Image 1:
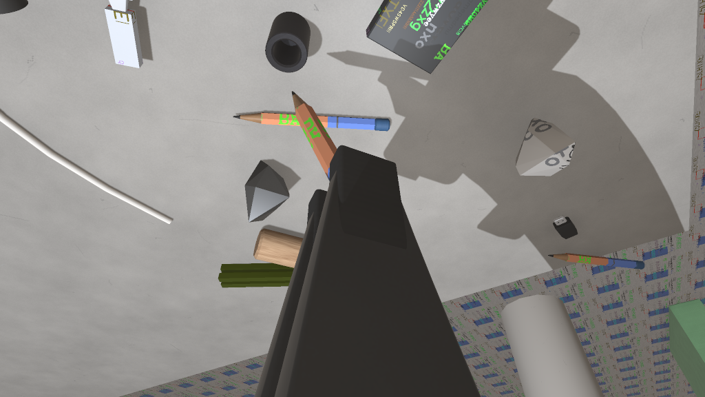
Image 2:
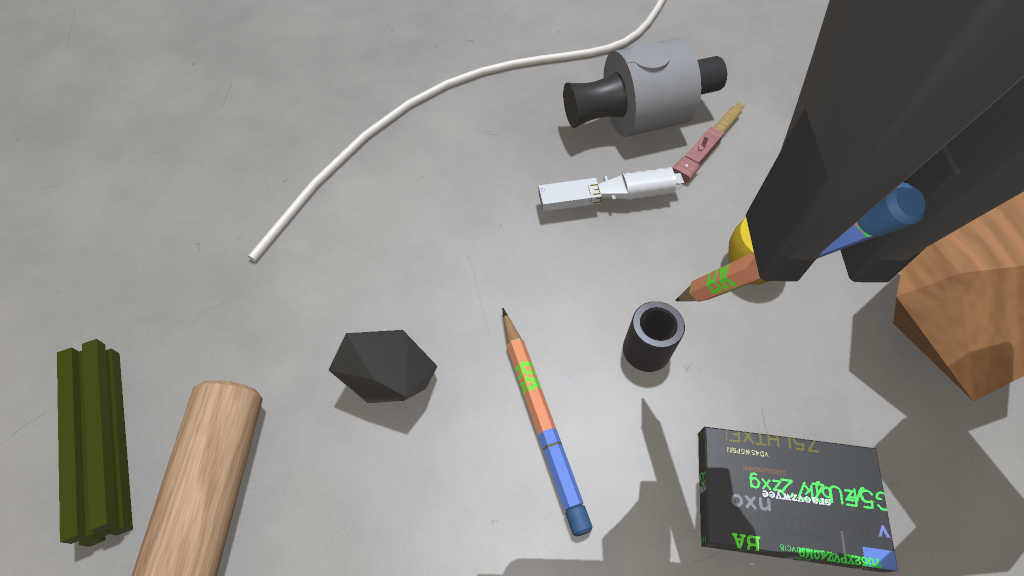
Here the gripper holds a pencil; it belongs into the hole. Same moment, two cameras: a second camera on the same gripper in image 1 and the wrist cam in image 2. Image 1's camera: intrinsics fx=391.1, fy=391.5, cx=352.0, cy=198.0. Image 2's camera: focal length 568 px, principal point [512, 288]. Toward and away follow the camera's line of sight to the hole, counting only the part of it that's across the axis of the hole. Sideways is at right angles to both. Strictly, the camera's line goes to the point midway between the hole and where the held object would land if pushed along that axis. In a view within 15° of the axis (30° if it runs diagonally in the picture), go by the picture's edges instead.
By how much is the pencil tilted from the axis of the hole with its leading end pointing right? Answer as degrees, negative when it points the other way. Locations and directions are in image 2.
-17.0
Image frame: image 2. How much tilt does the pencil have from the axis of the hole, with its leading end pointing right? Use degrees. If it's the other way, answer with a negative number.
-17.0
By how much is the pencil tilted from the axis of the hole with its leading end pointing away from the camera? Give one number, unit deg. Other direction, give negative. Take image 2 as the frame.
11.5
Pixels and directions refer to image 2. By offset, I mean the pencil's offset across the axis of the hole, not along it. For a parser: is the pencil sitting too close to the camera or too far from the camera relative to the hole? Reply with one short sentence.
It is too close to the camera.
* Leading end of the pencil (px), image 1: [292, 91]
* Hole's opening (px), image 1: [286, 53]
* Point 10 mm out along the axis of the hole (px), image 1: [284, 63]
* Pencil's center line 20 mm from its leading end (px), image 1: [305, 115]
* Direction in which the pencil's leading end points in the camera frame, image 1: [-0.36, -0.65, 0.67]
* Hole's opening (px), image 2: [658, 323]
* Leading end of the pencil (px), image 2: [676, 300]
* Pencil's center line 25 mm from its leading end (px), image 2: [713, 284]
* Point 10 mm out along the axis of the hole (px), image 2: [664, 311]
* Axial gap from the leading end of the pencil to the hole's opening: 29.2 mm
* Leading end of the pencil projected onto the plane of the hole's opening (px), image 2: [658, 337]
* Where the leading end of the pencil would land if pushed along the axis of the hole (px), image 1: [297, 59]
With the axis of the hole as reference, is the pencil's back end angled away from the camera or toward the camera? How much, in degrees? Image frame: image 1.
7.8 degrees toward
